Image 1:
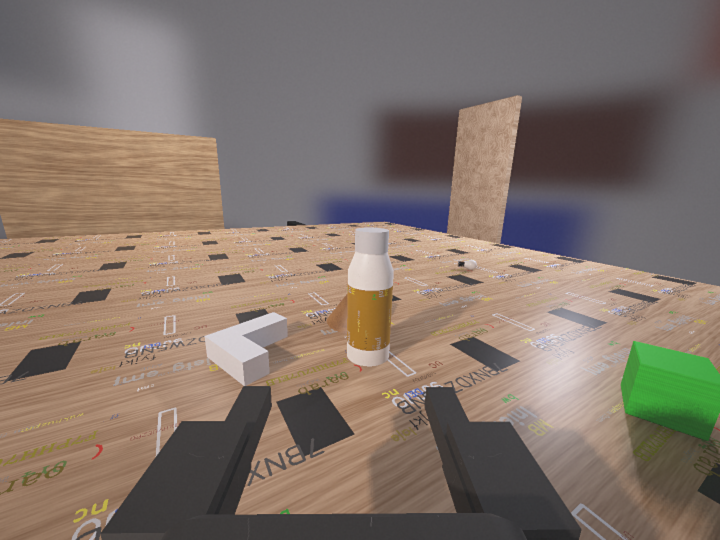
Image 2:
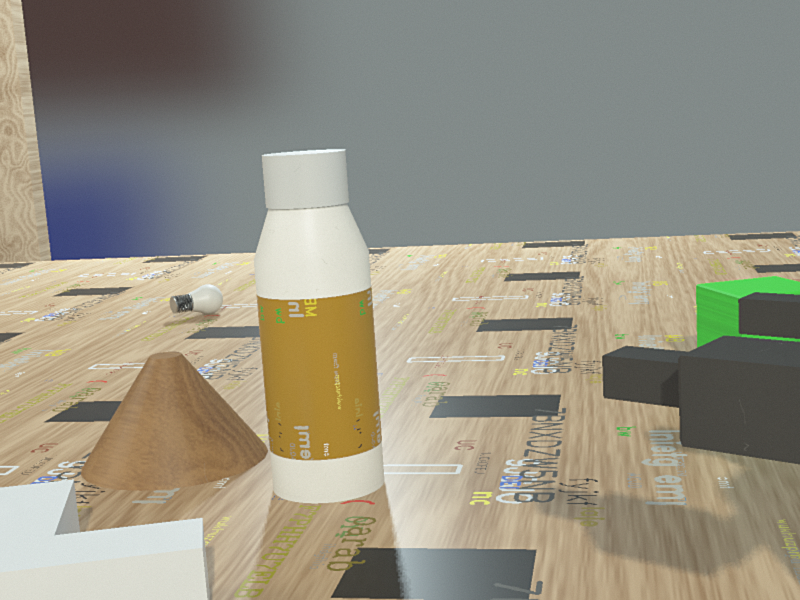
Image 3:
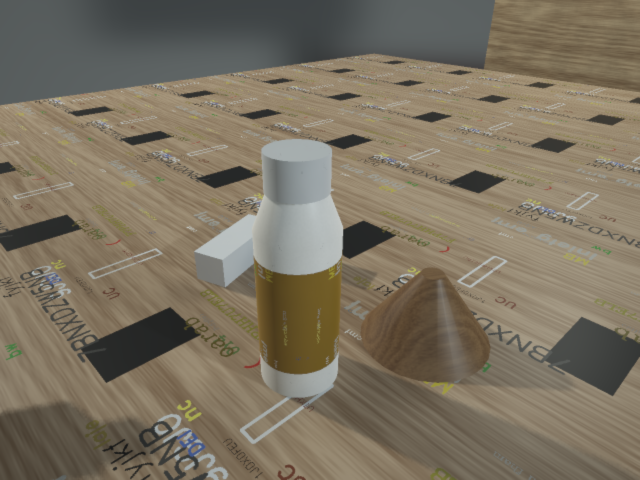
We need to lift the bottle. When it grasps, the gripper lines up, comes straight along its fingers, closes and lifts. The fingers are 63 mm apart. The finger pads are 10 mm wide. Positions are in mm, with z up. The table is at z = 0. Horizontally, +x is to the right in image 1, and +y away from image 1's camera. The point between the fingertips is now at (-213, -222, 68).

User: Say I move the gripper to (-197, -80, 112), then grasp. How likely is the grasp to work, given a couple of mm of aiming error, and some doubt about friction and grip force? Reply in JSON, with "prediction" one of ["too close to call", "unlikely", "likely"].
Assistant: {"prediction": "too close to call"}

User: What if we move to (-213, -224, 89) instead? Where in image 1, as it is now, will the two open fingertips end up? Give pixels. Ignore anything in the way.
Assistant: (267, 352) and (430, 353)

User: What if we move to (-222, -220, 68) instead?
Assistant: (251, 391) and (402, 391)
